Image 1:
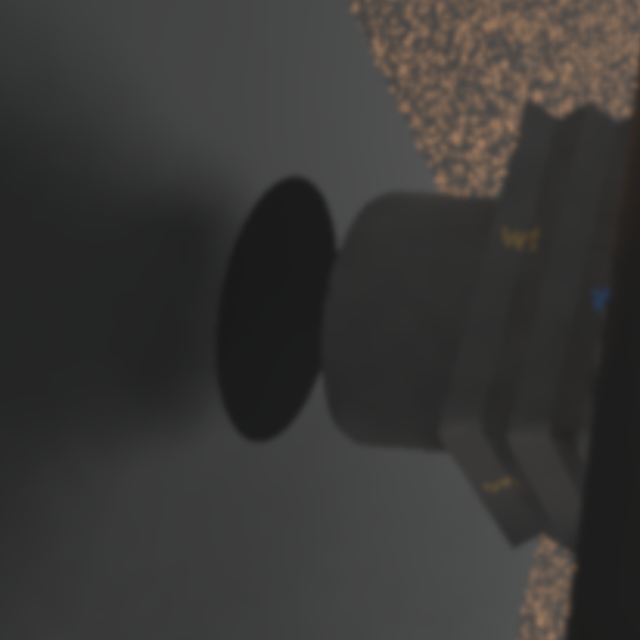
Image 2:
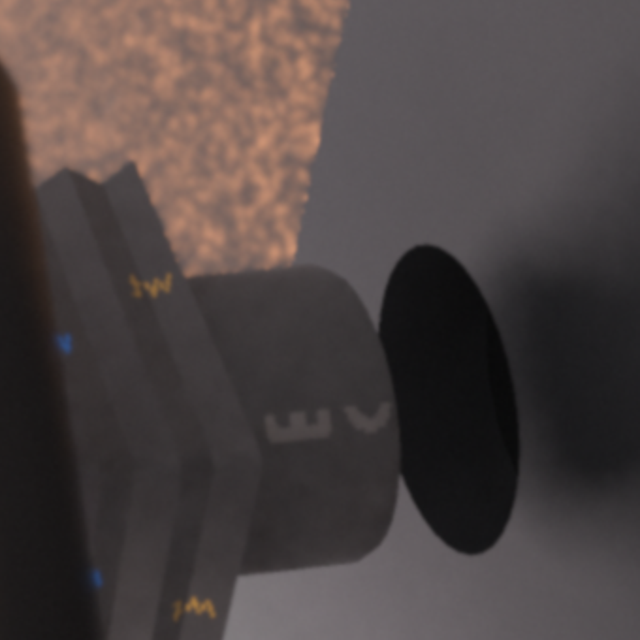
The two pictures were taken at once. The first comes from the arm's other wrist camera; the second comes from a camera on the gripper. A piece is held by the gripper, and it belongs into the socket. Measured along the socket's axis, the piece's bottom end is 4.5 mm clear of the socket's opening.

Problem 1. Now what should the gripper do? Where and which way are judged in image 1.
It's lined up and straight, so push it straight in.
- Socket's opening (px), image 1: x=282, y=307
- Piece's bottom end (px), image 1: x=372, y=315
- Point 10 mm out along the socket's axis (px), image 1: x=485, y=325
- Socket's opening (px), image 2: x=443, y=398
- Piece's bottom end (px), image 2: x=339, y=410
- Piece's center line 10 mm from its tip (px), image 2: x=102, y=436
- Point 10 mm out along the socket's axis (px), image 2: x=209, y=426
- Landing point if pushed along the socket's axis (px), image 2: x=443, y=398
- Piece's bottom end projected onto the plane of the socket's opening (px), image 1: x=282, y=308
